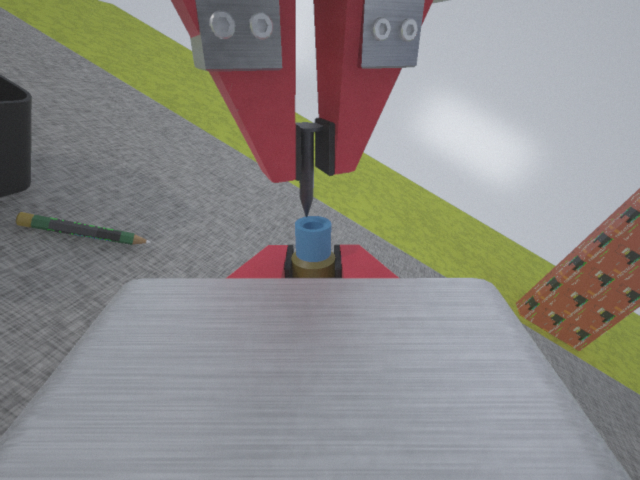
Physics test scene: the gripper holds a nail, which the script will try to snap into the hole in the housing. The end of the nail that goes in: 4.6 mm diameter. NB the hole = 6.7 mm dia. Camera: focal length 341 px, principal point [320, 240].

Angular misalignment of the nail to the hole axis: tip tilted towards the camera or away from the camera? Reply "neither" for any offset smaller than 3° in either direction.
neither

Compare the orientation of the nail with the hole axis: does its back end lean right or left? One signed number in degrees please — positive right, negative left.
1

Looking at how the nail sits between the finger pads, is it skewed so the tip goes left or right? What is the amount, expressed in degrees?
Left, 1°

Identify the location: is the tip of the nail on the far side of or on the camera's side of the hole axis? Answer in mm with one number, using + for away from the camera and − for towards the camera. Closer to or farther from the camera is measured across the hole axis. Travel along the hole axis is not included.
4.8

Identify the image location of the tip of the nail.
[306, 216]

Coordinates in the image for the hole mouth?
[313, 223]

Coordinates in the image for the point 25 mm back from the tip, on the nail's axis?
[306, 139]

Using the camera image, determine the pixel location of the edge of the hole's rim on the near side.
[313, 228]

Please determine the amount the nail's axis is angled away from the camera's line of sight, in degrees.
66°

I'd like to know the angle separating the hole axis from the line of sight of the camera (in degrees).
64°

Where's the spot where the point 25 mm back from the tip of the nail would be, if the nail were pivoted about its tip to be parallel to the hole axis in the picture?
[304, 139]

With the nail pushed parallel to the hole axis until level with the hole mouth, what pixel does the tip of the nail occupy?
[306, 217]
